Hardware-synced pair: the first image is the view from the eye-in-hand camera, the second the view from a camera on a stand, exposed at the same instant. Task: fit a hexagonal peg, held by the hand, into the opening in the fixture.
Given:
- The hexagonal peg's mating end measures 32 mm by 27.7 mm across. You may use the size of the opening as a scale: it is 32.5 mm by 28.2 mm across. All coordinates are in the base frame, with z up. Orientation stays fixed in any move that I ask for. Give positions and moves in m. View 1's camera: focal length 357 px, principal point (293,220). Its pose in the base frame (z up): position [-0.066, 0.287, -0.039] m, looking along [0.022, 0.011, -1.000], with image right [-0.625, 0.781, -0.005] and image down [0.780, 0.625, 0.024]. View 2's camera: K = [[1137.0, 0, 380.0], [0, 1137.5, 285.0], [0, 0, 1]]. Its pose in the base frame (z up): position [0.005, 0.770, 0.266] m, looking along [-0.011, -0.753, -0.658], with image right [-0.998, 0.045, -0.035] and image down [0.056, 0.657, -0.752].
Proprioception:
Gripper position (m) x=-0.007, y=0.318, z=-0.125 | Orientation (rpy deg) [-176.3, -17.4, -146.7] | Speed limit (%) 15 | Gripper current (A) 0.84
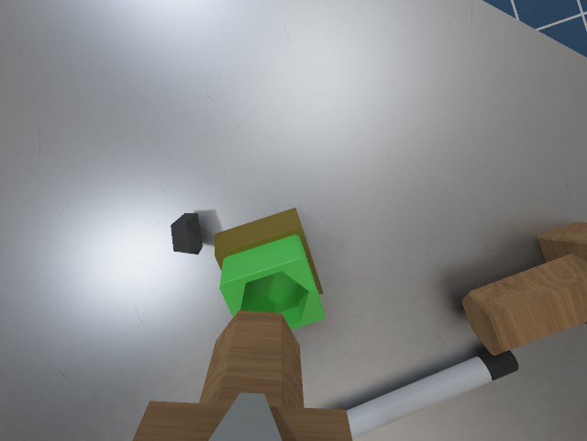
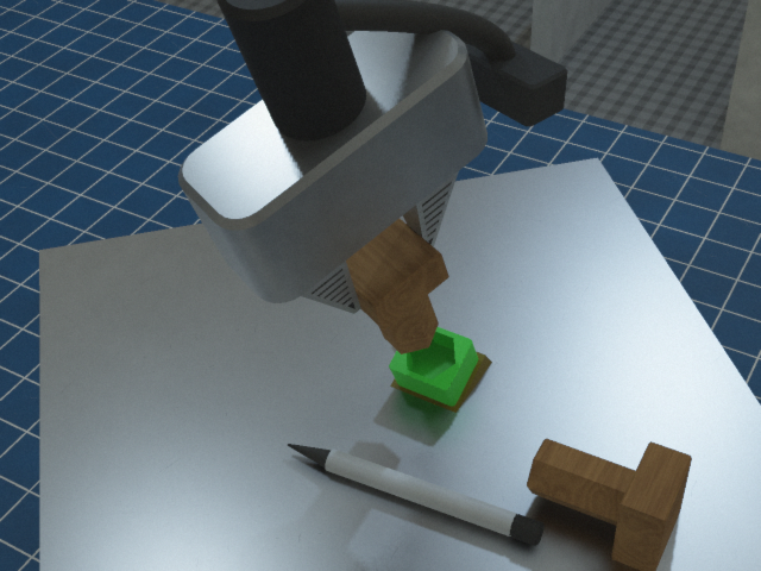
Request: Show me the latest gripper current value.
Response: 0.84 A
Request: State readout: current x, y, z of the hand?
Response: x=-0.007, y=0.318, z=-0.125
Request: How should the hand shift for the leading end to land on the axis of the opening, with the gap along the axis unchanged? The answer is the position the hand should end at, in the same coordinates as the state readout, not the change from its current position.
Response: x=-0.013, y=0.323, z=-0.125
